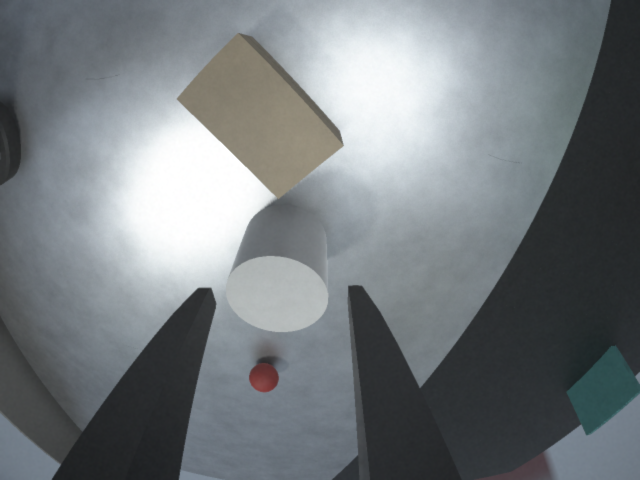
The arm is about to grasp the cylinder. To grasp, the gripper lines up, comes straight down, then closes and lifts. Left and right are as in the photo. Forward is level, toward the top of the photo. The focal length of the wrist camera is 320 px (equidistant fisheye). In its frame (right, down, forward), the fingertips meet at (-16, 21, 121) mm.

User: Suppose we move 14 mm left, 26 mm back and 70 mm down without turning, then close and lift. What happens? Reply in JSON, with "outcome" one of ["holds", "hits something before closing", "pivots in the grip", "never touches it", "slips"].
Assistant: {"outcome": "slips"}
